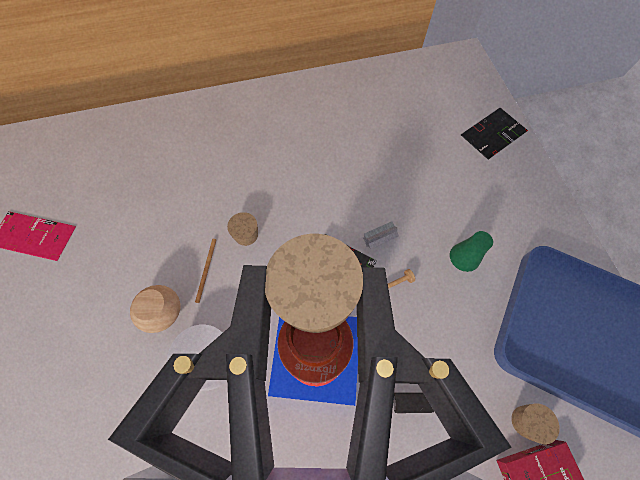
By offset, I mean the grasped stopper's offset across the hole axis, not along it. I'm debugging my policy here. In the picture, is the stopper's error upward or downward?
Downward
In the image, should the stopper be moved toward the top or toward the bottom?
Top
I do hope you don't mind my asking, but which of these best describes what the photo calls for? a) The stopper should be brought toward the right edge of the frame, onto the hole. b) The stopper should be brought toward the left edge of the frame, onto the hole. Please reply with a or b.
b
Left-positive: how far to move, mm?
1.0 mm
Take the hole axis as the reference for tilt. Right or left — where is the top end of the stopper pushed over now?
It is pushed over to the left.
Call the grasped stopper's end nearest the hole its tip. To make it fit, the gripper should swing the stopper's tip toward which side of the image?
Left
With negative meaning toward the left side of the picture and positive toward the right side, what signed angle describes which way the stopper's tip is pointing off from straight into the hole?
+2°
